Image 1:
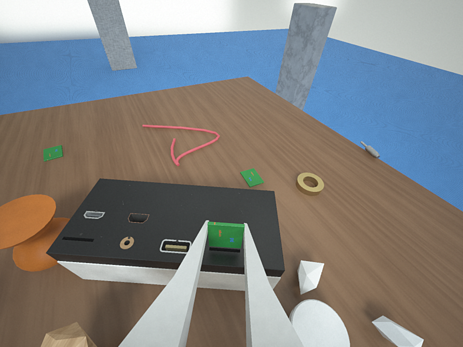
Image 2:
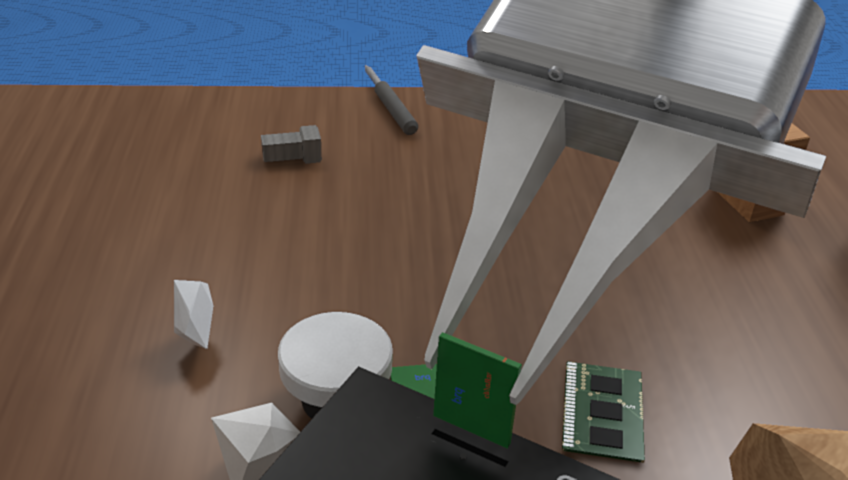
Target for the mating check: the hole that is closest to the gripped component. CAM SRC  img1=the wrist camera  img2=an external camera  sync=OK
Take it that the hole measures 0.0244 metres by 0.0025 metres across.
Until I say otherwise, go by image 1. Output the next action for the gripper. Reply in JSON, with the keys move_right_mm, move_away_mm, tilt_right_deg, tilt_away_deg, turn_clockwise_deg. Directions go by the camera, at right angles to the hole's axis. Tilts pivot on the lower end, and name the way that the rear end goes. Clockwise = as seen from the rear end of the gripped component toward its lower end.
{"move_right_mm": 0.0, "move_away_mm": 0.2, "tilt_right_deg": 0, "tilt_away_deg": 0, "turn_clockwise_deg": 0}
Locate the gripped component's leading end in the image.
[225, 245]
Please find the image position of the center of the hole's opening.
[224, 249]
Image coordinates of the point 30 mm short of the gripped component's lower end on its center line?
[226, 225]
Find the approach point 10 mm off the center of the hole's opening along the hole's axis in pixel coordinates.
[225, 244]
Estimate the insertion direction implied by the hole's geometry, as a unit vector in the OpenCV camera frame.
[-0.05, 0.70, 0.71]
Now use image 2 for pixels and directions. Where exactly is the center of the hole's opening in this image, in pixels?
[469, 447]
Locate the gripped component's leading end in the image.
[471, 430]
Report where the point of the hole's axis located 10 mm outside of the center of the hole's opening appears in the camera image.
[471, 424]
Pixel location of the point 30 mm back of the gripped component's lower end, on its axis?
[479, 355]
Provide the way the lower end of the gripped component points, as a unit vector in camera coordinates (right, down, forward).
[-0.04, 0.80, 0.60]
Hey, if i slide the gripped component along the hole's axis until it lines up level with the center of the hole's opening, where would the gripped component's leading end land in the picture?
[469, 447]
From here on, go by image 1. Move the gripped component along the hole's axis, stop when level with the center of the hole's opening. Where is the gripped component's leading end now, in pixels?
[224, 250]
